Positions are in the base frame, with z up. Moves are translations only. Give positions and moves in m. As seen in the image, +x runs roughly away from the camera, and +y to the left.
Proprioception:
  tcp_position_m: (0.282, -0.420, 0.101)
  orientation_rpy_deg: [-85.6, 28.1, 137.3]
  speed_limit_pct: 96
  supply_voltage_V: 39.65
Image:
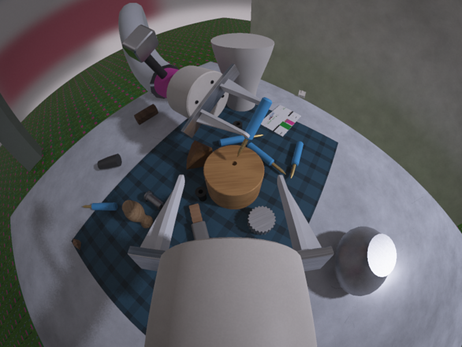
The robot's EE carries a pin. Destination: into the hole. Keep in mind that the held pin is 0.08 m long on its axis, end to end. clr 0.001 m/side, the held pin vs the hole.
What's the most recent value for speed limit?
96%
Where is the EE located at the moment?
(0.282, -0.420, 0.101)
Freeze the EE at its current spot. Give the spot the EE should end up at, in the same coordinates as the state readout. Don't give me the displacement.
(0.282, -0.420, 0.101)
